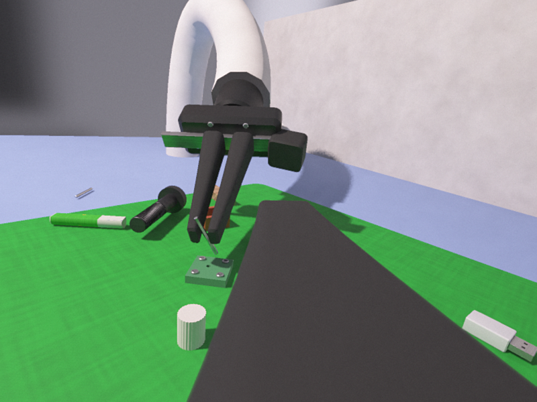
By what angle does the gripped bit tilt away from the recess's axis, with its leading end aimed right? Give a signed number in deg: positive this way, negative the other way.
27

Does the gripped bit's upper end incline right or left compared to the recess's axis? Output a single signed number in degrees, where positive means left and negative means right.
27

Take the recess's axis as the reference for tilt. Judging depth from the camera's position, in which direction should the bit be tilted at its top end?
Away from the camera's position
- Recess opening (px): (208, 266)
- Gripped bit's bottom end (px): (216, 253)
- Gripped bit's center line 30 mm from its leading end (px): (199, 223)
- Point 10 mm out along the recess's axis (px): (208, 254)
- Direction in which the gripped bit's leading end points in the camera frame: [0.35, 0.81, 0.47]
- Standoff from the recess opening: 9.8 mm
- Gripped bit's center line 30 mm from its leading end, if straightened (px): (218, 217)
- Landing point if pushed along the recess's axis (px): (216, 264)
